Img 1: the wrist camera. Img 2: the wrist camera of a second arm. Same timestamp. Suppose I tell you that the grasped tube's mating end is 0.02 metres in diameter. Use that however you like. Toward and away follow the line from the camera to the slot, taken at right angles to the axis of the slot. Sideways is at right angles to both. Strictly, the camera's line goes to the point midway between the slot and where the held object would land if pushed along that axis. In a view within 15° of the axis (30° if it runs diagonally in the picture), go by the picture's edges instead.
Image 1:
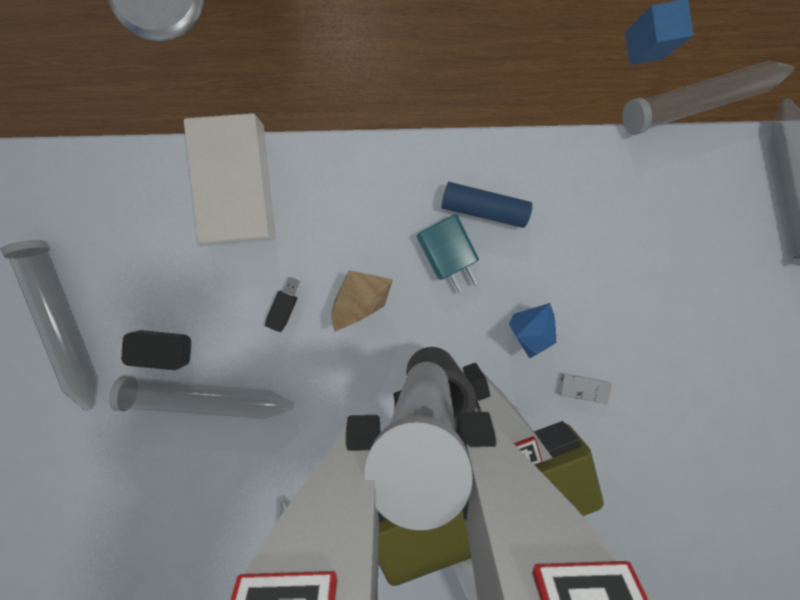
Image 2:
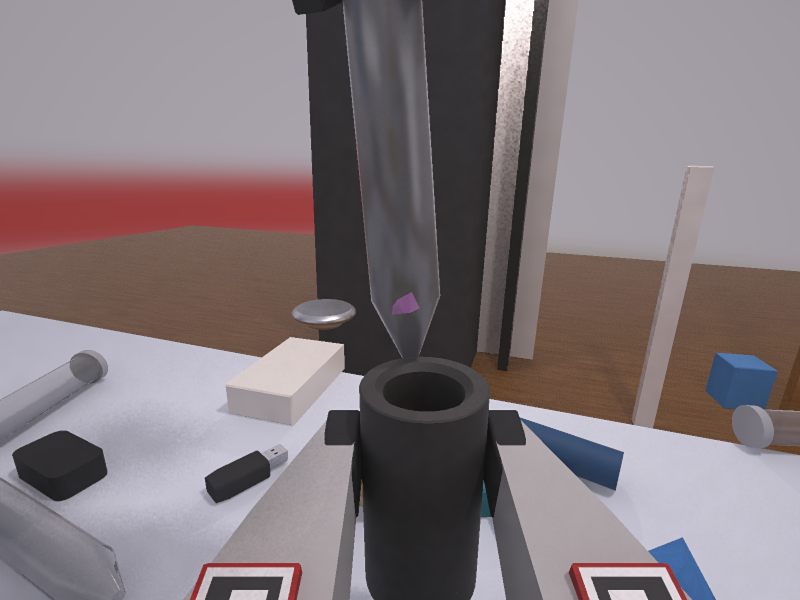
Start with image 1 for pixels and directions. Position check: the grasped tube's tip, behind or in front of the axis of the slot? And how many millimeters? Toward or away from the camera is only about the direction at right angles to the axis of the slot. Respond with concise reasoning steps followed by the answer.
Image 1: tip at (427, 376), slot at (444, 401)
Image 2: tip at (410, 356), slot at (424, 384)
Let g be the gap along the axis, d the offset away from image 1's camera, and s the offset to the right in image 1
s ≈ -3.0 mm
In image 1 it looks -14.8 mm out along the axis: 0.33 g + 0.94 d + 0.02 s = -14.8
In image 2 it looks 8.0 mm out along the axis: 0.87 g - 0.48 d + 0.04 s = 8.0
Solving: g = 0.6 mm, d = -15.9 mm
Answer: In front, 15.9 mm

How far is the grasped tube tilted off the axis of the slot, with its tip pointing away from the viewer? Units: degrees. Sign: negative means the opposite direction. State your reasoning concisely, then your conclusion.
Tip at (427, 376)
50 mm back along its center line: (425, 399)
If it were straight, that would be at (439, 408)
The difference has a component of 13.1 px toward the viewer
At about 2.49 px/mm, that's 13.1 / 2.49 = 5.3 mm
Its rear end leans asin(5.3 / 50) = 6° that way, so its tip points away from the viewer
Answer: 6

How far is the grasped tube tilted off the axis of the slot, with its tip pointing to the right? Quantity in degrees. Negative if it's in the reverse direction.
4

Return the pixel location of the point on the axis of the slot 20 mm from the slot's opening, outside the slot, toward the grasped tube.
(449, 415)

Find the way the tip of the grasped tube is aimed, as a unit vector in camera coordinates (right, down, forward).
[0.08, 0.00, 1.00]

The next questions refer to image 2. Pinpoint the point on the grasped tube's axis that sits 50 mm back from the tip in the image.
(396, 183)

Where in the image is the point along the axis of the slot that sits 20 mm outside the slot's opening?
(425, 312)

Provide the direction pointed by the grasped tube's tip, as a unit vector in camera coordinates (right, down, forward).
[0.08, 0.98, 0.20]

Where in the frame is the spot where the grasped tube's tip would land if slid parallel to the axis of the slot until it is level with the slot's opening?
(410, 357)

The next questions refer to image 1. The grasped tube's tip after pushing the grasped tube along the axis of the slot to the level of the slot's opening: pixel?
(427, 375)

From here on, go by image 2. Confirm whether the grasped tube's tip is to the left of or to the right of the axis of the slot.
Left

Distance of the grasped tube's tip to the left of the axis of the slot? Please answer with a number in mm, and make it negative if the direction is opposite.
3.9

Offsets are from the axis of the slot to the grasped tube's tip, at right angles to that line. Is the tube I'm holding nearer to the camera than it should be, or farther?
It's farther than it should be.

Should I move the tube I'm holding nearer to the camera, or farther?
I should move it nearer.
